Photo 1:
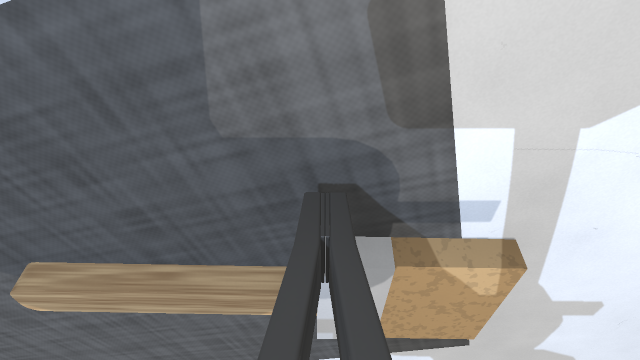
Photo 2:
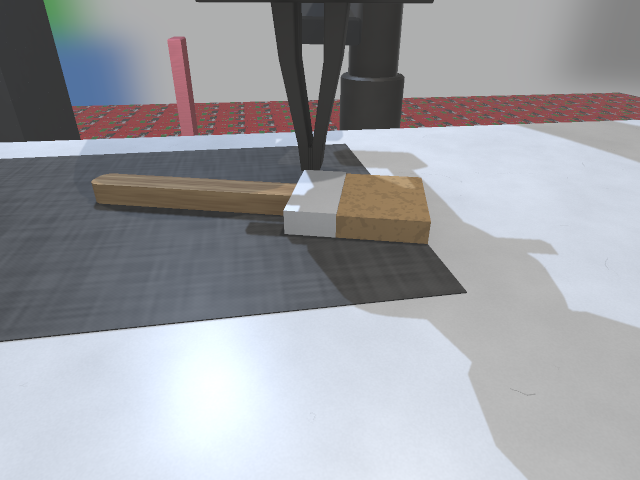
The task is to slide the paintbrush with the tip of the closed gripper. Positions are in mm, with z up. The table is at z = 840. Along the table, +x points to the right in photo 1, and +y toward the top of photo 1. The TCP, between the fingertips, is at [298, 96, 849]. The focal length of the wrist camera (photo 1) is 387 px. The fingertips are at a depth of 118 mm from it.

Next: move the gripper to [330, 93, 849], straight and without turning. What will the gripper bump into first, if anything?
Nothing
